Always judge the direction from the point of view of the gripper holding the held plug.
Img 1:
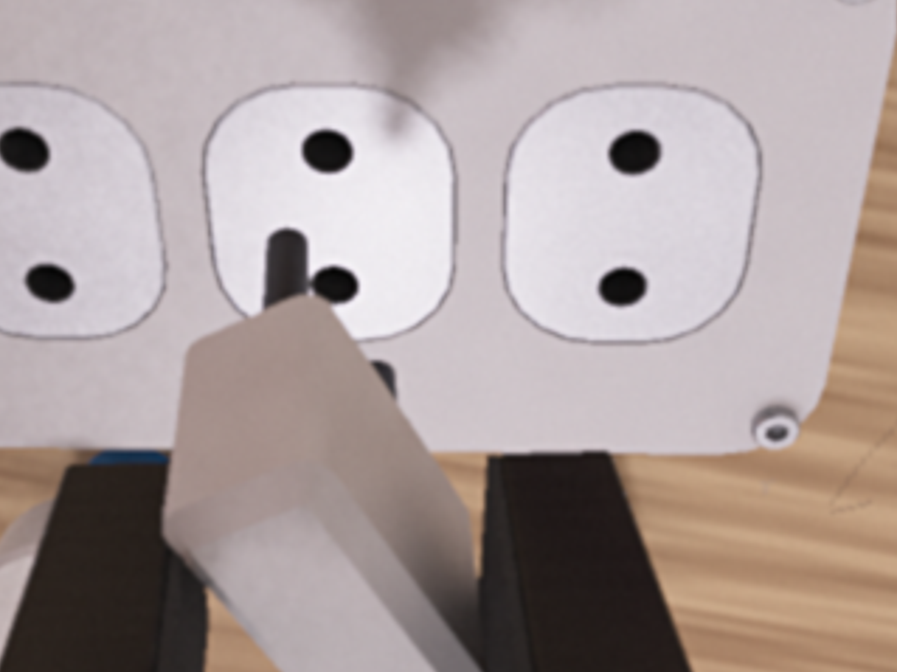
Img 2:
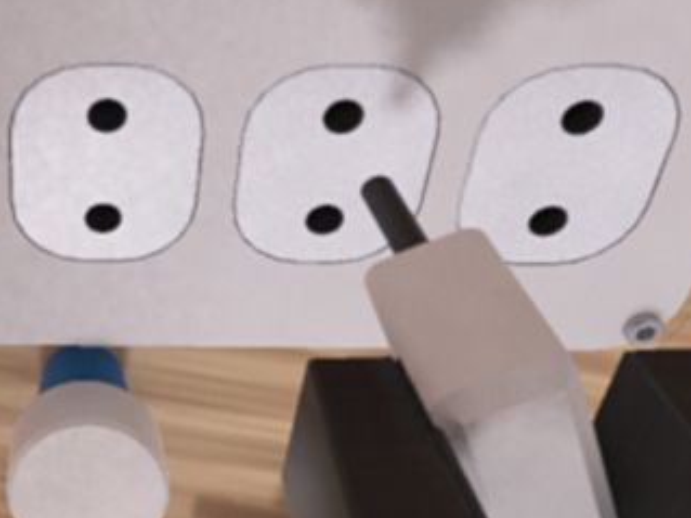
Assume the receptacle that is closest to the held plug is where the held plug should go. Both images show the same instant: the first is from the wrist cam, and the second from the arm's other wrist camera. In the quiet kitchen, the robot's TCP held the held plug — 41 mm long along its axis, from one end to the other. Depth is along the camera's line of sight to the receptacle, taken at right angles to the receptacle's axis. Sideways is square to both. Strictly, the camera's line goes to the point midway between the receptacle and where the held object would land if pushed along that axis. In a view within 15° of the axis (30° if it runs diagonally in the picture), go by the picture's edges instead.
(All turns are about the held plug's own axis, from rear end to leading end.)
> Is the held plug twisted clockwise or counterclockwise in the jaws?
counterclockwise
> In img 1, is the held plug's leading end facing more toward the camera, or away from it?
away
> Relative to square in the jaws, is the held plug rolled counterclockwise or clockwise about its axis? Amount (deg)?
27 degrees counterclockwise
